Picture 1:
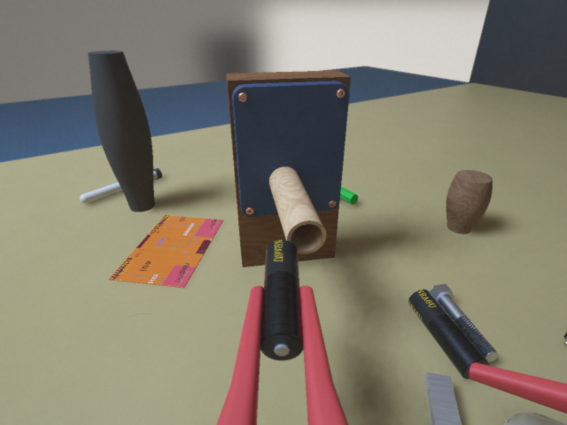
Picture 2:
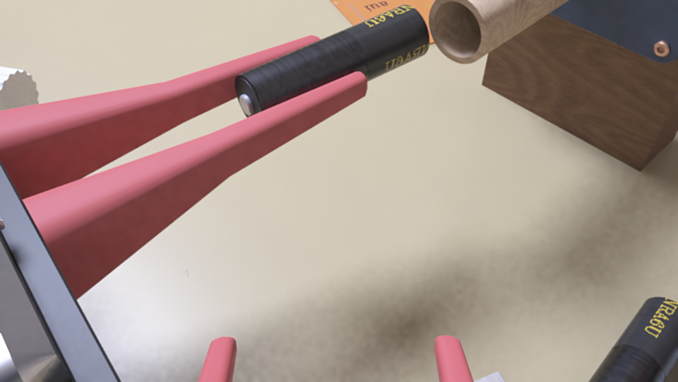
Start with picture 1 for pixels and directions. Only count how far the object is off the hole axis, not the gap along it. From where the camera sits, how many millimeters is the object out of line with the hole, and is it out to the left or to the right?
13 mm, to the left

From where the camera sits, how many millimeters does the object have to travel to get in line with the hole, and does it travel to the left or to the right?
13 mm, to the right

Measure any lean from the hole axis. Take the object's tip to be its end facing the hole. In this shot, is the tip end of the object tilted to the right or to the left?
It's tilted to the right.

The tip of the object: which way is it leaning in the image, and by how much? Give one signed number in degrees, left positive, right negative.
-9.3°

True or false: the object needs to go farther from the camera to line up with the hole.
False
